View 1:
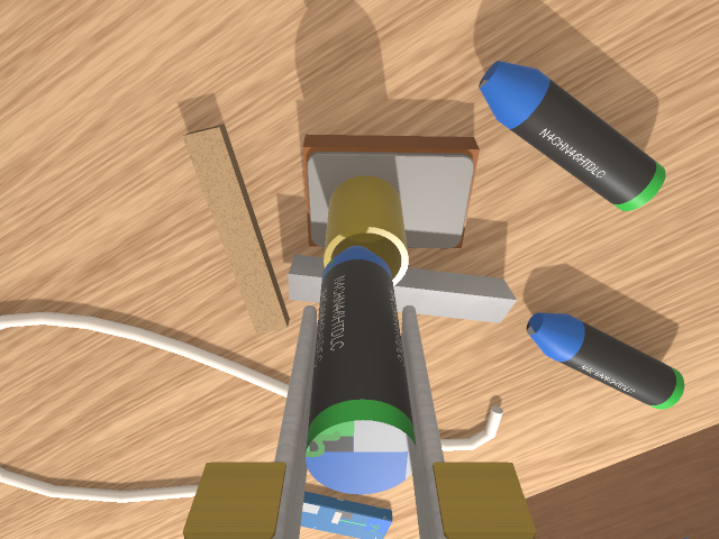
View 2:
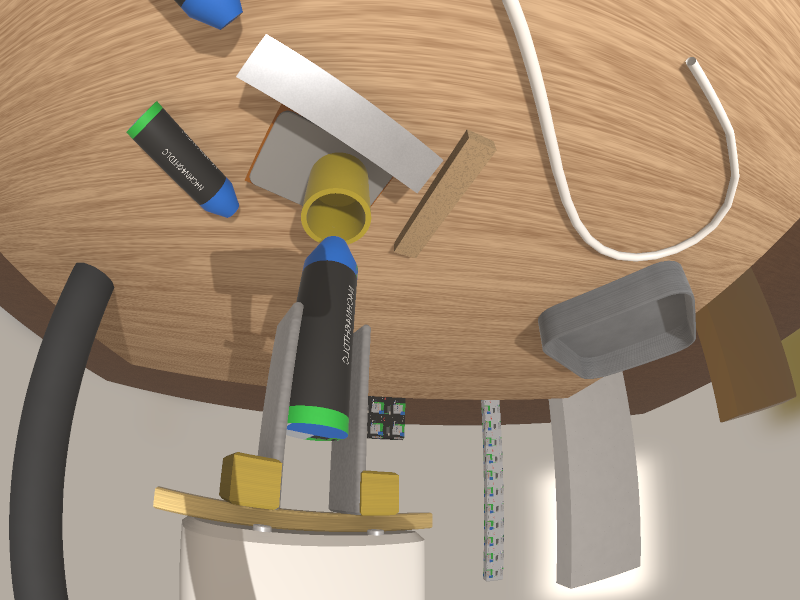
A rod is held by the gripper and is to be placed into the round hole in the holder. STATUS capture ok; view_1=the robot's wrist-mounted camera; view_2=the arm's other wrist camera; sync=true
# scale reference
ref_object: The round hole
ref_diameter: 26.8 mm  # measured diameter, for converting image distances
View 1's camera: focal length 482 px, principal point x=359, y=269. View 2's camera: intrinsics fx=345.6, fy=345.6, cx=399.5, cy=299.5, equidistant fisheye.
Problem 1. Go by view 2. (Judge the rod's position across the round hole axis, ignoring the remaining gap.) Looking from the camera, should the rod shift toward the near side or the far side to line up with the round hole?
Near side
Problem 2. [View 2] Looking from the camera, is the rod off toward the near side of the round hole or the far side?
Far side
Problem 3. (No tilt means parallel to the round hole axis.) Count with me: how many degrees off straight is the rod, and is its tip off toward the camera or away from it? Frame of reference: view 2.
7 degrees, toward the camera.
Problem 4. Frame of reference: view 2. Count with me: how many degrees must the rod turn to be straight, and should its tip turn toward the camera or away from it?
7 degrees, away from the camera.
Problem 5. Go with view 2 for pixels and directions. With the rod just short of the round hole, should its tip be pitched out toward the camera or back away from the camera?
Back away from the camera
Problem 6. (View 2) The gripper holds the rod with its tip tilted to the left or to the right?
The tip is tilted to the right.
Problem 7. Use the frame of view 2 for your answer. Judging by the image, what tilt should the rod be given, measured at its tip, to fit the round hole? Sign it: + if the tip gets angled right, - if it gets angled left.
-4°
